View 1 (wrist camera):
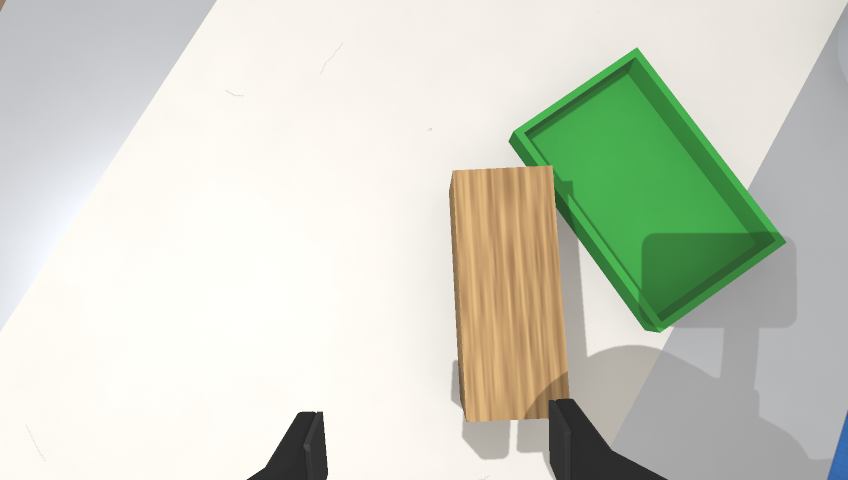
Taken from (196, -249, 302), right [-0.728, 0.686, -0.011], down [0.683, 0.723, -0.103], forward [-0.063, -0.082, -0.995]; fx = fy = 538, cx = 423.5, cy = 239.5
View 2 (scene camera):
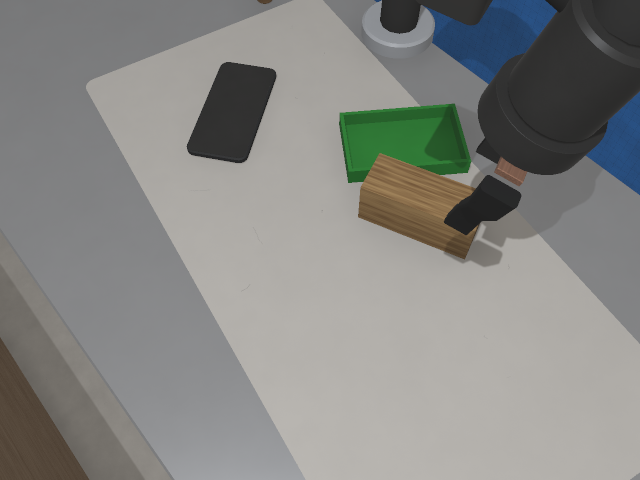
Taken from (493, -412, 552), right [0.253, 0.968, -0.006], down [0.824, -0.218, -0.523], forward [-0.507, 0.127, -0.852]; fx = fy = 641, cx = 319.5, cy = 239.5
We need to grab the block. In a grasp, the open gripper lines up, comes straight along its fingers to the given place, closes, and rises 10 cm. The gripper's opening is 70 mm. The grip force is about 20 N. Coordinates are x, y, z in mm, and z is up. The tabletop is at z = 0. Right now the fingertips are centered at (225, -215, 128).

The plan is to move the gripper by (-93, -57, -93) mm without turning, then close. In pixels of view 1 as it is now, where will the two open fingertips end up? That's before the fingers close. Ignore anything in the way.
(420, 177) and (559, 170)

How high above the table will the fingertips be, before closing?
34 mm

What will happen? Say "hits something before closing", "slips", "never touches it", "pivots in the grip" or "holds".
holds

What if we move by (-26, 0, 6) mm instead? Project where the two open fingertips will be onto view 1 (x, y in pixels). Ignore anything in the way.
(383, 388) and (612, 377)

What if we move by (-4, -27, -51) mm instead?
(314, 353) and (483, 344)

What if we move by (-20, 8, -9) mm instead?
(392, 409) and (603, 399)

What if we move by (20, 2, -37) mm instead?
(308, 457) and (492, 448)
